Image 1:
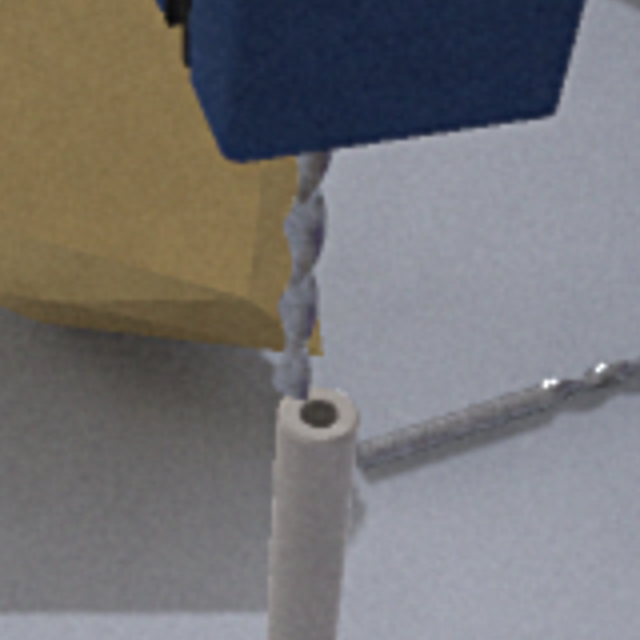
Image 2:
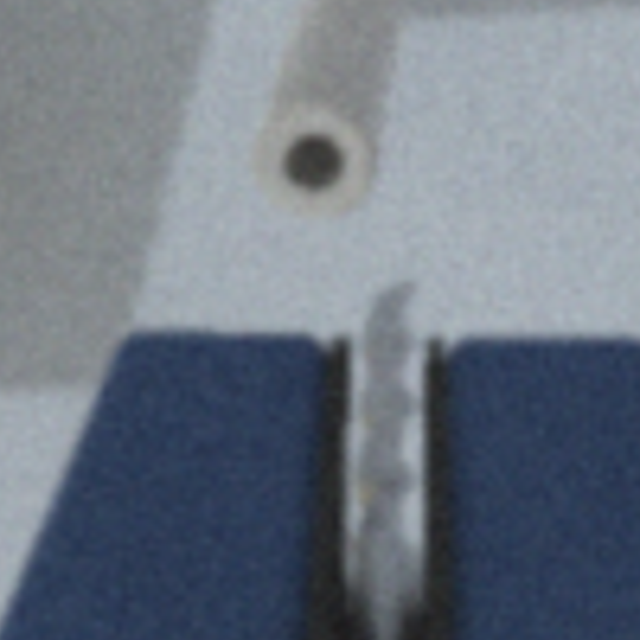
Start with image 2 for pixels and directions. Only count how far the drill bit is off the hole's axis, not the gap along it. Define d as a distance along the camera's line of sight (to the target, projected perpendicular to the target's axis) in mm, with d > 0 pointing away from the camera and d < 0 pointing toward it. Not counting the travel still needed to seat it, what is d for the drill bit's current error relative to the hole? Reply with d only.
3
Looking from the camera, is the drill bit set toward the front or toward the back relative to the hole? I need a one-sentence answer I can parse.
It is set toward the back.
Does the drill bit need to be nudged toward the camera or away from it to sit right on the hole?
Toward it
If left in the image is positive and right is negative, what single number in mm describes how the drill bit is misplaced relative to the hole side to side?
-5 mm
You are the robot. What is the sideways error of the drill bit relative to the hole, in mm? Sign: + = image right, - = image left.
+5 mm
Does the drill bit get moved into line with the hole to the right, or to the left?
left
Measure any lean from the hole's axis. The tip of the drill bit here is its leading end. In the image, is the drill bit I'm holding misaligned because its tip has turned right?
No
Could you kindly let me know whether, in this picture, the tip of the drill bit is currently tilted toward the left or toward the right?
The tip is tilted toward the left.
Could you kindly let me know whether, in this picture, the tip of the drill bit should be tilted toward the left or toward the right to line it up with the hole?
The tip should be tilted toward the right.
